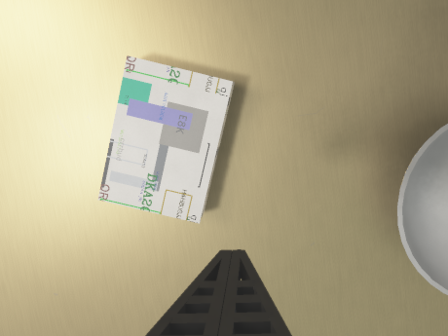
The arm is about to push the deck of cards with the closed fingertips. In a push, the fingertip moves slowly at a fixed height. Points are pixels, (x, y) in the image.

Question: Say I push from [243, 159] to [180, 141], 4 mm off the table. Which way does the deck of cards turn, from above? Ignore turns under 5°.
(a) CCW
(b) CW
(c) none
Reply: c

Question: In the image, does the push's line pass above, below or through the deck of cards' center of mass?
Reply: Through it

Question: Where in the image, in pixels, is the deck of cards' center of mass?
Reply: [168, 139]
